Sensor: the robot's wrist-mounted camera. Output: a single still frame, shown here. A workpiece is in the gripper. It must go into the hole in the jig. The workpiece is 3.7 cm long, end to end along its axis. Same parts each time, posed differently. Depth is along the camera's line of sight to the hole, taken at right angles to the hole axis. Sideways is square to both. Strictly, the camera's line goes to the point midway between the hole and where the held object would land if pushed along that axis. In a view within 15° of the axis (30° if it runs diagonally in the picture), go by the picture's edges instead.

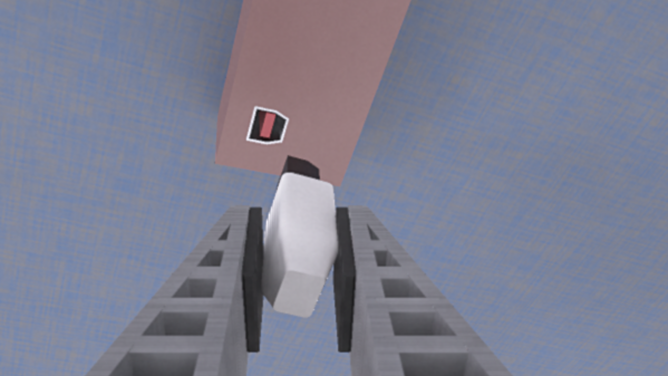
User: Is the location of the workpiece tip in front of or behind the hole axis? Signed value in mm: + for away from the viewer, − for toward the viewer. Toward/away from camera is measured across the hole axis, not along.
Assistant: 1
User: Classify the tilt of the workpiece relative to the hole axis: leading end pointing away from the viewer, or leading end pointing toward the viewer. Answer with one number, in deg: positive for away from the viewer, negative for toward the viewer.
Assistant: 4
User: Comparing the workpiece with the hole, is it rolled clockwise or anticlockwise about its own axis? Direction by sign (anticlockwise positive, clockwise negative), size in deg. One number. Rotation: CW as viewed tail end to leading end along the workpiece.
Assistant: -1
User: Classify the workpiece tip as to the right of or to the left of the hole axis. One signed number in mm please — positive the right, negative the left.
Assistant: 5
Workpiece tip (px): (298, 174)

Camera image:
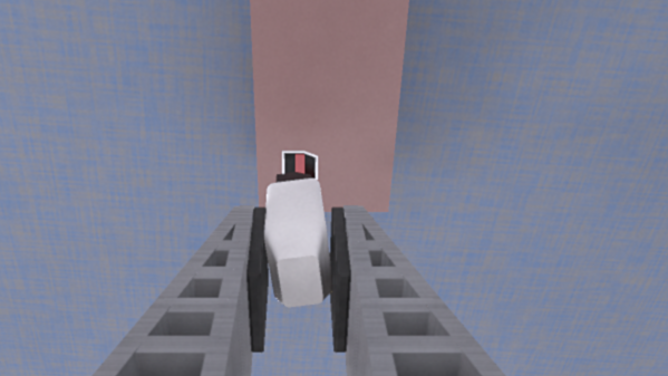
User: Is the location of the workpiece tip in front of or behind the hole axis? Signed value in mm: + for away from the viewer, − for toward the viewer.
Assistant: -4
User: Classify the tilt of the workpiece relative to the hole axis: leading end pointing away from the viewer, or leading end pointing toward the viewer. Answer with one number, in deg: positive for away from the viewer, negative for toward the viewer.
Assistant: 9
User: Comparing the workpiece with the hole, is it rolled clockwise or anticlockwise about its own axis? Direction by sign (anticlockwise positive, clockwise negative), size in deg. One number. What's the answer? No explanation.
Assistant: 7
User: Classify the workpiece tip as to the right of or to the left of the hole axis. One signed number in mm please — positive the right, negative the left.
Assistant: -1
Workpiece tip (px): (295, 188)

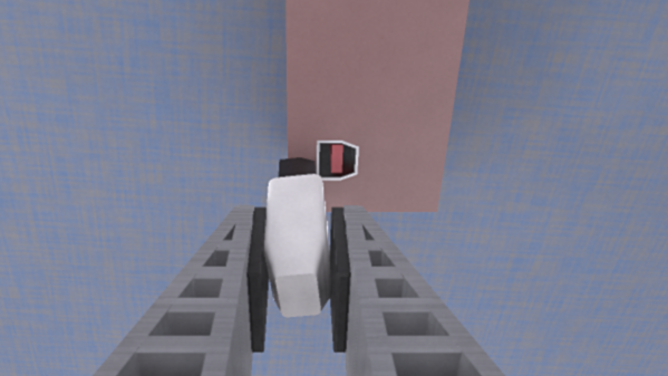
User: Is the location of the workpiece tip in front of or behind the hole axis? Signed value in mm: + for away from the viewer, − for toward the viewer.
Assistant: 2
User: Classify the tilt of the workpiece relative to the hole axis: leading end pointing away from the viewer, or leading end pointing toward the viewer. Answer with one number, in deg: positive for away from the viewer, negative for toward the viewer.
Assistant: -1
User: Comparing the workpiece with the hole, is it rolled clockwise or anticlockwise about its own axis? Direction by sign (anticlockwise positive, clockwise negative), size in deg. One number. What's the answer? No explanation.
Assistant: 7
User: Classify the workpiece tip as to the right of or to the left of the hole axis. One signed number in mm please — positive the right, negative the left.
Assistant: -8
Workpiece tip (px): (299, 173)

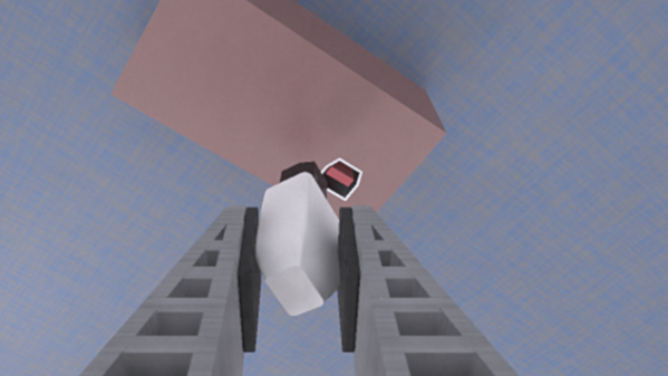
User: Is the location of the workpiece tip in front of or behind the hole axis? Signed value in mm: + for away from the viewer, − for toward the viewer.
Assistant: -6
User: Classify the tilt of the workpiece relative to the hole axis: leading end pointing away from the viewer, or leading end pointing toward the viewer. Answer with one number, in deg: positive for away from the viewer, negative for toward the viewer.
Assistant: 2
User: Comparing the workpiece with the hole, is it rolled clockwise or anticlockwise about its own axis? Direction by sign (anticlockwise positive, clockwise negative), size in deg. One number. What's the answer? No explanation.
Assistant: -27
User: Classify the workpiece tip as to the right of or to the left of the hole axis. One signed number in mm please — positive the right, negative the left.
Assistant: -8
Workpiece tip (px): (305, 178)

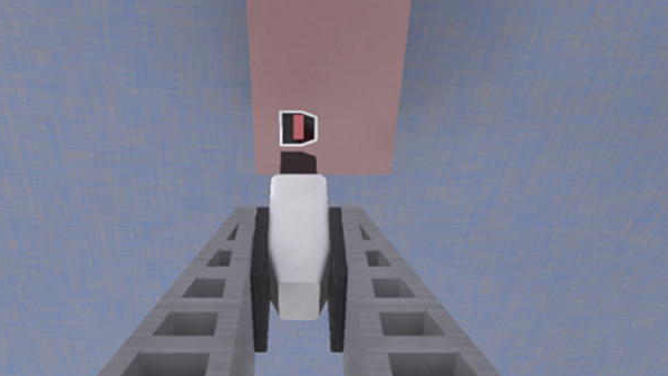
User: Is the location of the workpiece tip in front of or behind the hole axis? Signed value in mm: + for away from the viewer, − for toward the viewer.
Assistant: 0
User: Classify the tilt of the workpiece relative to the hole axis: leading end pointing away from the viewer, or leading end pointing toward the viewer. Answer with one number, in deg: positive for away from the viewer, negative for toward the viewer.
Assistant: 0
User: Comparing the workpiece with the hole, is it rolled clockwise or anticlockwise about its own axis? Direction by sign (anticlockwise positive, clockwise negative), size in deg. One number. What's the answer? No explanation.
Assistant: 0
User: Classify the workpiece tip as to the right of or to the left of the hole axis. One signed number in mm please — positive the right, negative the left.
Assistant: 0
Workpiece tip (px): (298, 166)

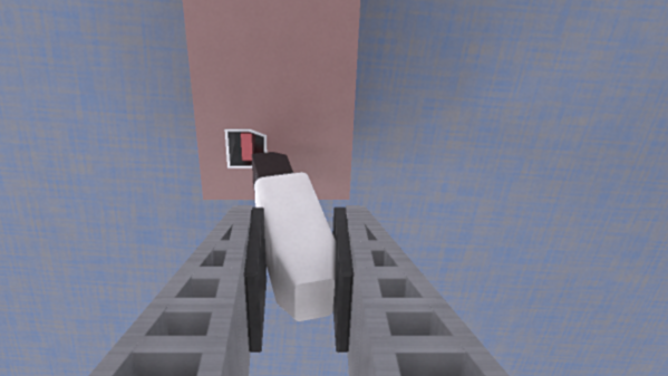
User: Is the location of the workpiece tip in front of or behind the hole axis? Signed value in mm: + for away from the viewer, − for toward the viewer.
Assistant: 1
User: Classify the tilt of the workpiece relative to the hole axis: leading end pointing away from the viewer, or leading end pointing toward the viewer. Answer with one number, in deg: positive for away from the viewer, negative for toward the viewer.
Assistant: -4
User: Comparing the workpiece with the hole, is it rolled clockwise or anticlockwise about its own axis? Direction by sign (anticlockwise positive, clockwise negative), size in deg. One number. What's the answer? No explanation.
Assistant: 0
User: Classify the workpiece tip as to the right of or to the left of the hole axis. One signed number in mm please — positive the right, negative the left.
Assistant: 5
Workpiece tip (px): (269, 167)

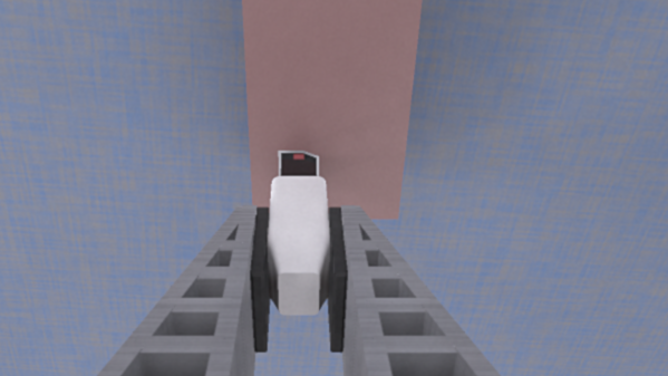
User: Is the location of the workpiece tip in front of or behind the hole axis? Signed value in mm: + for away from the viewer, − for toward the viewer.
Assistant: 0
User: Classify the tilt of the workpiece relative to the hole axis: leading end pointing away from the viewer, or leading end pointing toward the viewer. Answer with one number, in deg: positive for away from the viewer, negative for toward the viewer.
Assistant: 0
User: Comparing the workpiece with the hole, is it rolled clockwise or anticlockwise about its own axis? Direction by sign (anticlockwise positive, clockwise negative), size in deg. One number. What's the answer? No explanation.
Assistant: 0
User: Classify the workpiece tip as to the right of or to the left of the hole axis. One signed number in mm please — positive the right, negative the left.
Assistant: 0
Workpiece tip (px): (298, 174)

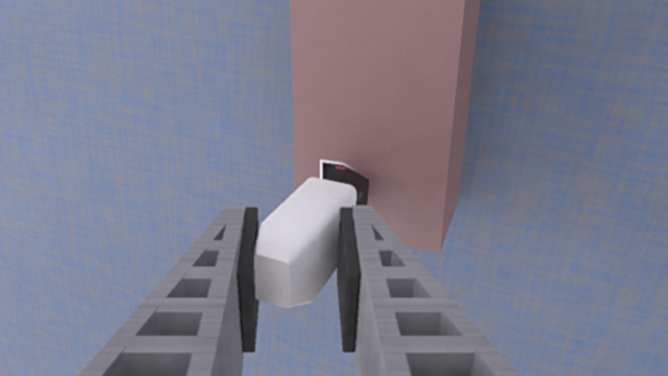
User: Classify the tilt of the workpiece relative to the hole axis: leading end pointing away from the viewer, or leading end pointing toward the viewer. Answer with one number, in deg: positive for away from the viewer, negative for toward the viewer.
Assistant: -1
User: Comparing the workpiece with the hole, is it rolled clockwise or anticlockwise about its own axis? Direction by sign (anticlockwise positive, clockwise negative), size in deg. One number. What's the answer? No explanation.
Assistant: -2
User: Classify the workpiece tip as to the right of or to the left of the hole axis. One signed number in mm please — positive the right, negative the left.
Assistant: 3
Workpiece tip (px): (352, 188)
